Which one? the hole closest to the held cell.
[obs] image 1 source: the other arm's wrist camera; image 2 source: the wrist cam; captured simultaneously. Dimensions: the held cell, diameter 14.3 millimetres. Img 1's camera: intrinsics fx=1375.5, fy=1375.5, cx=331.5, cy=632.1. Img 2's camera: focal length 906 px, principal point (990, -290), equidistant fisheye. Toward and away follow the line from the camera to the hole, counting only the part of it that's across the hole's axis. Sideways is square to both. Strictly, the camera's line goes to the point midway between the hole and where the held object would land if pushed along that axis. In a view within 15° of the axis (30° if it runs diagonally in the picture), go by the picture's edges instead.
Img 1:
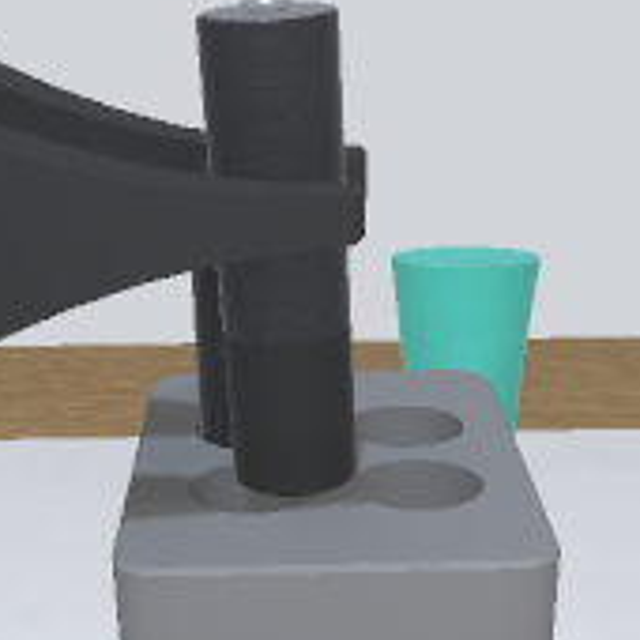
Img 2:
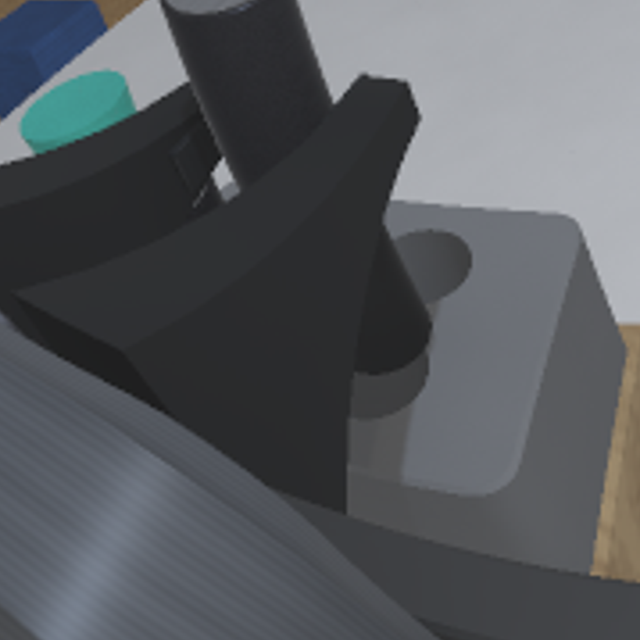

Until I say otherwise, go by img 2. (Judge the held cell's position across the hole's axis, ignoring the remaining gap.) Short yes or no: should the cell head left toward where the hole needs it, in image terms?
Yes
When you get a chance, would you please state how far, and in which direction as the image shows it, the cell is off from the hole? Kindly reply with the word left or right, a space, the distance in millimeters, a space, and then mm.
right 3.7 mm
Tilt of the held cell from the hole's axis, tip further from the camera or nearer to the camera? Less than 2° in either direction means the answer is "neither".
Further
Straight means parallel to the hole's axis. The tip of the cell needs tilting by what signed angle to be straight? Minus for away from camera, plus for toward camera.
+3°
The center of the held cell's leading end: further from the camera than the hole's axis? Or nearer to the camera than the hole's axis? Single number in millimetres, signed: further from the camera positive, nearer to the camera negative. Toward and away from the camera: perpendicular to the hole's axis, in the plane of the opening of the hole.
3.5
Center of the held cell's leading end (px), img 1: (296, 473)
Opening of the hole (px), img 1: (252, 487)
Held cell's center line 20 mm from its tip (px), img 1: (285, 306)
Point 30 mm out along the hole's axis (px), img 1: (243, 229)
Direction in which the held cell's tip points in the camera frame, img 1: [0.04, 0.86, 0.51]
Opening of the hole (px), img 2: (371, 371)
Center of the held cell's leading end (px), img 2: (380, 332)
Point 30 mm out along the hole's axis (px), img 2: (268, 180)
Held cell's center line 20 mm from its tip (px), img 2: (317, 216)
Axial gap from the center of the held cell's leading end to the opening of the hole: 1.8 mm
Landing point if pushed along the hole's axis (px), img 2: (386, 342)
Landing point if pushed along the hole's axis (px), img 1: (296, 486)
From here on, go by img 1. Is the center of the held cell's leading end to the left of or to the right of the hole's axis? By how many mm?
5.1 mm right
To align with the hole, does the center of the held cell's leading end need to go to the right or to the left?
Left
